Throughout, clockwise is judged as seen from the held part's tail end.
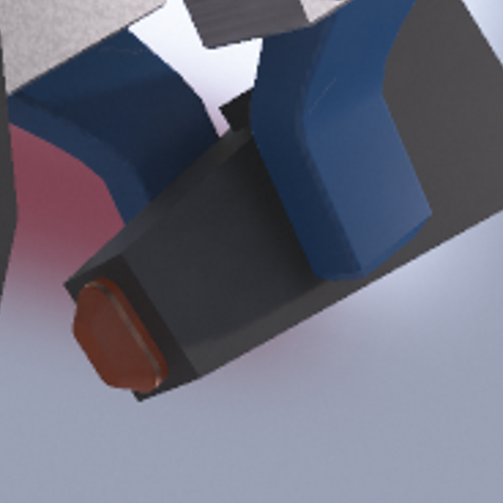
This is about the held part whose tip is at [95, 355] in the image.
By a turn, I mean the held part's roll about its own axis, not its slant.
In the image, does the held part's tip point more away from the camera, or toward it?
toward

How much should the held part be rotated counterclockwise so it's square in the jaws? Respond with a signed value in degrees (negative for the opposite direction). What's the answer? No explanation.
13
